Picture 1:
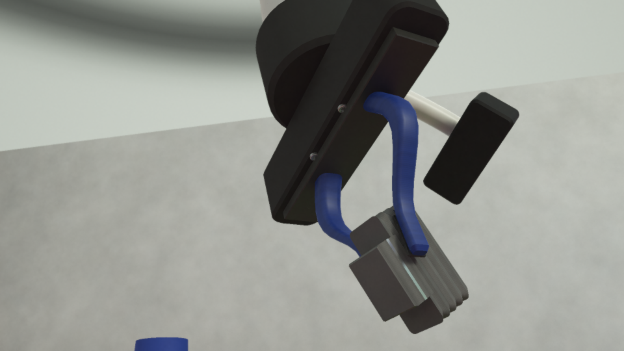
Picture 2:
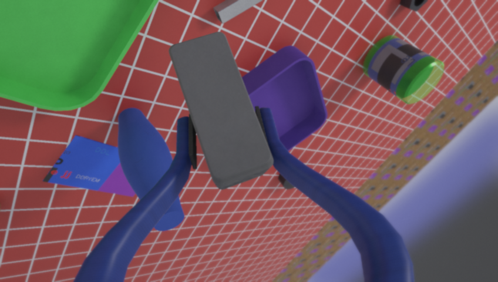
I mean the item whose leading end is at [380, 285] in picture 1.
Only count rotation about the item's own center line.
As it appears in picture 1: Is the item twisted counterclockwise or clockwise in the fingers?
Clockwise
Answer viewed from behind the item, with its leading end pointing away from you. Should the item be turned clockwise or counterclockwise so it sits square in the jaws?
Clockwise
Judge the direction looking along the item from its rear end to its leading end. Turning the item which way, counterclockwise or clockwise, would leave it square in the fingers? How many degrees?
12 degrees clockwise
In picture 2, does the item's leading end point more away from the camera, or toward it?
Away
